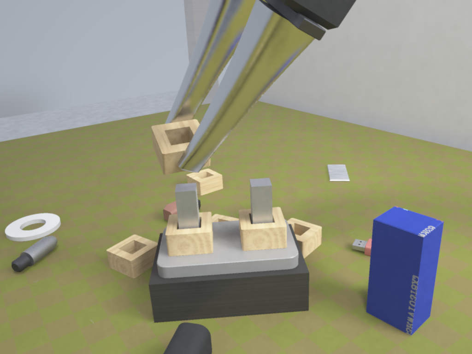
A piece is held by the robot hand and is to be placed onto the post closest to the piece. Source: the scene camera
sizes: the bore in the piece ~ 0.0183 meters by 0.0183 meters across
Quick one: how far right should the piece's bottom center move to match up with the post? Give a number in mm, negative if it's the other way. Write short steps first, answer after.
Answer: Bottom at (181,156), post at (185,187)
Gap along the axis ≈ 24.6 mm
Pushed straight on, it lands at (184,187)
Its miss has a component of 1.5 px left
Scale that way ≈ 1.35 px/mm
Offset = 1.5 / 1.35 = 1.1 mm
=> +1.1
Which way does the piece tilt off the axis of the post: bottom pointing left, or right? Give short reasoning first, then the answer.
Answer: Bottom at (181,156)
10 mm back along its center line: (180,145)
If it were straight, that would be at (179,143)
The difference has a component of 0.9 px right
At about 1.41 px/mm, that's 0.9 / 1.41 = 0.6 mm
Its back end leans asin(0.6 / 10) = 3° that way, so its bottom points left
=> Left
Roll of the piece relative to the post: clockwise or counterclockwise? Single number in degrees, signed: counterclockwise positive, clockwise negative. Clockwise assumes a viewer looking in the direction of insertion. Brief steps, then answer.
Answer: Across its bottom, its midline runs from (157,160) to (203,152)
Matched to the post, that would run from (157,155) to (204,156)
So it's rolled about 18° counterclockwise
=> +18
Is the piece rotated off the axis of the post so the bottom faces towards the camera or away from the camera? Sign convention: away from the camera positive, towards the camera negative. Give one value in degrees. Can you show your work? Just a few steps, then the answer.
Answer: If it were straight, the piece would be seen about 72° from end-on
It's seen about 52° from end-on
Its back end leans 72 - 52 = 20° towards the camera, so its bottom points away from the camera
=> +20
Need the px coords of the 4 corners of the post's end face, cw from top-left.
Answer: (176,184), (196,182), (195,190), (174,192)
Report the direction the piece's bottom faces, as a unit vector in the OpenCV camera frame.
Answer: [-0.07, 0.75, 0.66]
